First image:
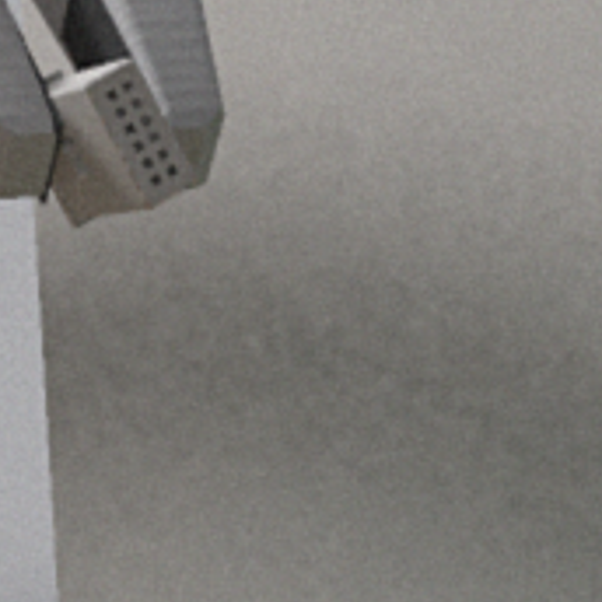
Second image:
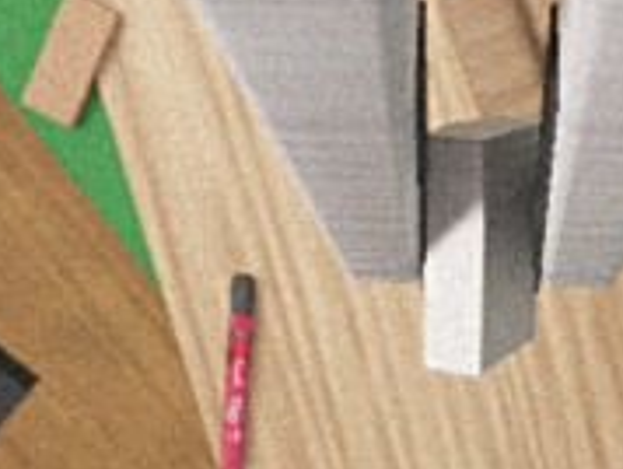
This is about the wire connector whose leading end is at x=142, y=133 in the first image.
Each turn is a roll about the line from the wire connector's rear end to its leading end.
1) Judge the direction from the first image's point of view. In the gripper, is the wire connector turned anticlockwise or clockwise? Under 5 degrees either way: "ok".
anticlockwise
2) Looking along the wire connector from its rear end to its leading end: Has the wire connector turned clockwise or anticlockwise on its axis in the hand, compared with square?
clockwise
